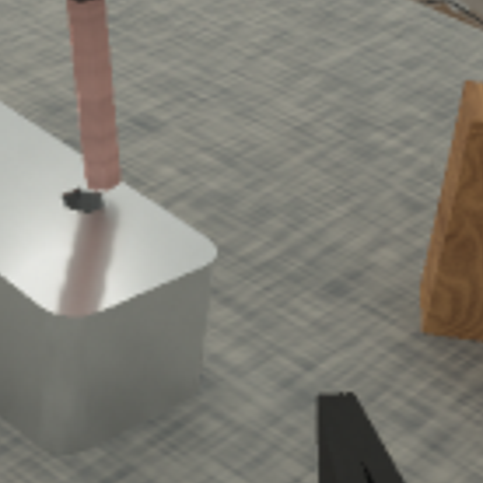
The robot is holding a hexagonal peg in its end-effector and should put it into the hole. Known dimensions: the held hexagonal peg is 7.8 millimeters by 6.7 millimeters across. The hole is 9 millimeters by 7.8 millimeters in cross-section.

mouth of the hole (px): (84, 200)
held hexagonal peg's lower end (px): (103, 181)
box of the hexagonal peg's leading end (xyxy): [85, 170, 121, 192]
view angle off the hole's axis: 59°
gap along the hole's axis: 0.0033 m
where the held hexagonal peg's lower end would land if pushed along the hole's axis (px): (101, 195)
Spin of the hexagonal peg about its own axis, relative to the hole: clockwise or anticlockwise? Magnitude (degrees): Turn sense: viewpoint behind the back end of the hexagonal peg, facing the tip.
Hard to tell from this view: probably between 17° clockwise and 23° anticlockwise. A closer look or another angle would help.
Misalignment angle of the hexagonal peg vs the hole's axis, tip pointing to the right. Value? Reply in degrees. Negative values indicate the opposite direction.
8
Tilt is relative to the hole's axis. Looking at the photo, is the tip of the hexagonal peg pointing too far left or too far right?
It's pointing too far right.
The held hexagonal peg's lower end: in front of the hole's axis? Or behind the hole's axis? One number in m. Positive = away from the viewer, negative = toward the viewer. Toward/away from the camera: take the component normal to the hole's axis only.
0.0023
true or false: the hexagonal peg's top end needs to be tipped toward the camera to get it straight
false
